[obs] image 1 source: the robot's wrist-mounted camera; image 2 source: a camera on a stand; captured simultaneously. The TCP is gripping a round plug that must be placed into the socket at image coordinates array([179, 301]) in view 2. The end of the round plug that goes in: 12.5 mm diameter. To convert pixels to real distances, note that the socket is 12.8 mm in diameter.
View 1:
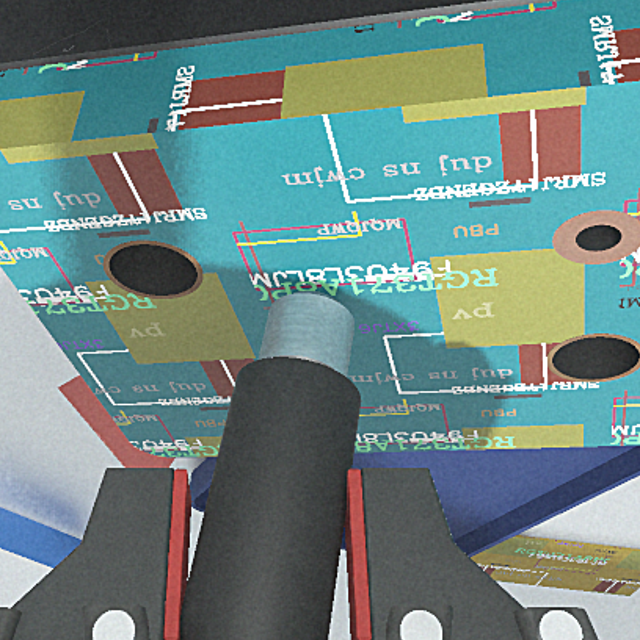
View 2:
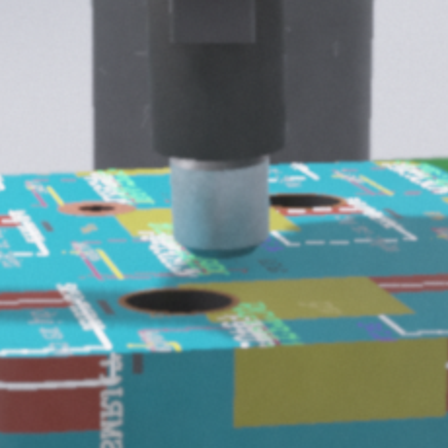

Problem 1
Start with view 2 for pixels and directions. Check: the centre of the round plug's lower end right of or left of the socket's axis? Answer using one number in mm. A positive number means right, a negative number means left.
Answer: 5.2
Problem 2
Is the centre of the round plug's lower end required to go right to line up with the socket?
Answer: No
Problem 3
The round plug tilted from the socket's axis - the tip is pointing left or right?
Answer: Right
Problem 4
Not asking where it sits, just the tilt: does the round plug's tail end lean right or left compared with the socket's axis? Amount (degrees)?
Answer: Left, 2°
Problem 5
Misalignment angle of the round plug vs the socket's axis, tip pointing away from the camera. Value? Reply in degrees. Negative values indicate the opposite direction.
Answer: 6
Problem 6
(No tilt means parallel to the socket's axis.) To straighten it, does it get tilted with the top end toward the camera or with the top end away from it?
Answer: Top away
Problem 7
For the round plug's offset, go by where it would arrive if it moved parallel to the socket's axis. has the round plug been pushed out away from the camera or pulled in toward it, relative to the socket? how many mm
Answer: pushed out away from the camera, 23.3 mm
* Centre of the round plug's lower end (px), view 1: (313, 308)
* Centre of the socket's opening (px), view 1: (153, 270)
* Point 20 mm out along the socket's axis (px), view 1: (129, 395)
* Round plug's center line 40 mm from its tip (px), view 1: (262, 582)
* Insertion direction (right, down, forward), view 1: [0.08, -0.76, 0.65]
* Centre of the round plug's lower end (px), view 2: (221, 248)
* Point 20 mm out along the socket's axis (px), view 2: (179, 133)
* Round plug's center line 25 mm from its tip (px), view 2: (216, 58)
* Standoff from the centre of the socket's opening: 1.6 mm
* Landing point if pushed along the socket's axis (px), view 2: (221, 260)
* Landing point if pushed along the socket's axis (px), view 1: (314, 299)
